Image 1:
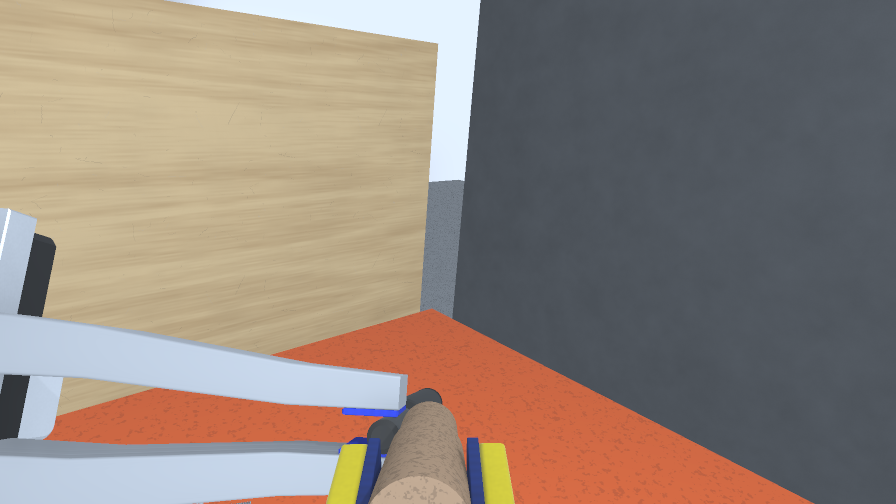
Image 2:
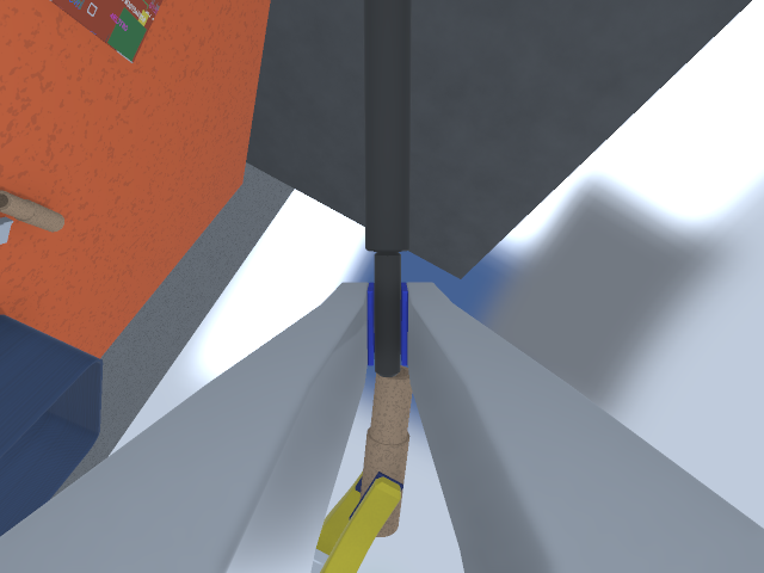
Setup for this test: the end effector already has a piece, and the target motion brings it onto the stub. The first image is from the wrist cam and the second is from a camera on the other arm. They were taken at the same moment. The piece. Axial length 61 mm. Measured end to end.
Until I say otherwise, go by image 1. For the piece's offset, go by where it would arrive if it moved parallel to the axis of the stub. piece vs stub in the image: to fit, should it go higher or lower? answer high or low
low
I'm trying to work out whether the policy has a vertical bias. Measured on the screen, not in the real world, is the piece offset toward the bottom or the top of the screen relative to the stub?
Top
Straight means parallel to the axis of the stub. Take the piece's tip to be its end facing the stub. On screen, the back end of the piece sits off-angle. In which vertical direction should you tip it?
Up
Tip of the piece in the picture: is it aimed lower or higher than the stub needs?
higher
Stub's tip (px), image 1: (382, 437)
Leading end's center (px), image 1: (429, 429)
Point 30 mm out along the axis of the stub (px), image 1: (355, 457)
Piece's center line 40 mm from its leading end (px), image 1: (423, 484)
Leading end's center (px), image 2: (395, 371)
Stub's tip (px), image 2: (387, 374)
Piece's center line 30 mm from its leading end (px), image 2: (386, 448)
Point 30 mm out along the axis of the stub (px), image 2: (387, 461)
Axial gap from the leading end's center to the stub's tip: 3.1 mm
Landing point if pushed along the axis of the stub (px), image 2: (395, 362)
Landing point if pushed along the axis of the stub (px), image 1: (430, 428)
